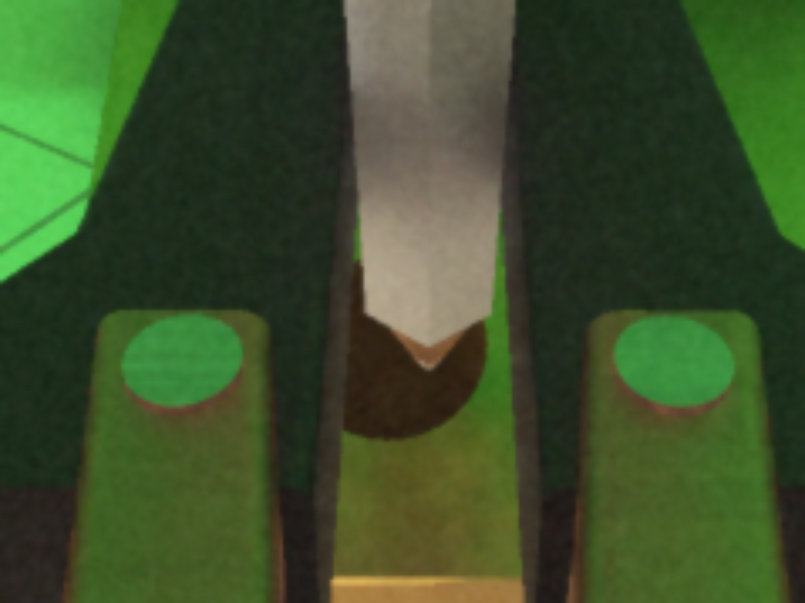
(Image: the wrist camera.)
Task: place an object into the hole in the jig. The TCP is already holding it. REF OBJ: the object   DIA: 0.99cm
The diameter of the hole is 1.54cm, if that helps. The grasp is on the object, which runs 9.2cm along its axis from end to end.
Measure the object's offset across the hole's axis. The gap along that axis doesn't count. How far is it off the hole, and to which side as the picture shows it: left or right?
3.0 mm to the right

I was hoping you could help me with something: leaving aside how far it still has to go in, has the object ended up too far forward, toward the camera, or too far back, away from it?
forward

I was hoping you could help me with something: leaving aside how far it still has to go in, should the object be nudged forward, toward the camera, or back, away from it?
back

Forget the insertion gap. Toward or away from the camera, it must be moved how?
Away from the camera
